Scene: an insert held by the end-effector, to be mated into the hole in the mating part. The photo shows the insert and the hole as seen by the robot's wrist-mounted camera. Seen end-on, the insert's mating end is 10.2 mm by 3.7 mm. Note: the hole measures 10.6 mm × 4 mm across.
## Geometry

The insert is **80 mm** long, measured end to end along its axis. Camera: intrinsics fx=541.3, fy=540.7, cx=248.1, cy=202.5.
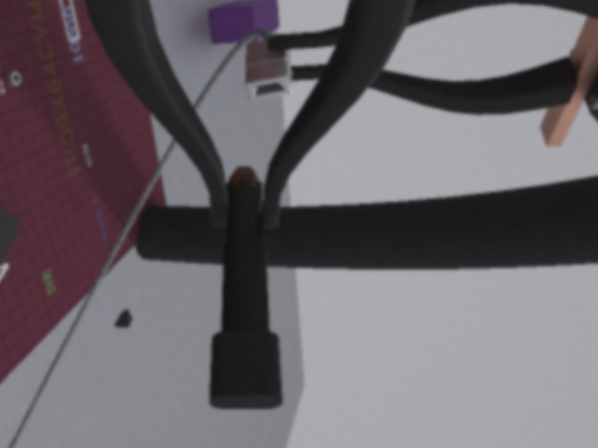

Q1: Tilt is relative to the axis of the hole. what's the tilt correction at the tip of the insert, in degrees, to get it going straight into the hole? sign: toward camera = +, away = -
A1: +8.0°
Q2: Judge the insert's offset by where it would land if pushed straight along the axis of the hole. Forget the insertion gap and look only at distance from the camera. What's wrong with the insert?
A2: Too far from the camera.
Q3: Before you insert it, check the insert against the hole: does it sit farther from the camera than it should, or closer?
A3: Farther
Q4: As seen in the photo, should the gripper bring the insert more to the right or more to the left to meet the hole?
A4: It should bring it more to the right.
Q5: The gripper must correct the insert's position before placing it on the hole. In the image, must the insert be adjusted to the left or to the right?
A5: To the right
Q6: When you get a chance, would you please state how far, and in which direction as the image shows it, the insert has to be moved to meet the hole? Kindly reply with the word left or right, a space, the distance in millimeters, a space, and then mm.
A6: right 8 mm
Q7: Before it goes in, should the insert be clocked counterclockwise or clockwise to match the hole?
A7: counterclockwise
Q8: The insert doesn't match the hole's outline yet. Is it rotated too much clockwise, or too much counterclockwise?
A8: It's rotated too much clockwise.
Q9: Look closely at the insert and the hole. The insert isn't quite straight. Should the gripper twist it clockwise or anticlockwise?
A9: anticlockwise
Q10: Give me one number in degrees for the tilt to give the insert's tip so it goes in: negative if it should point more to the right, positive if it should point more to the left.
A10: -1.7°
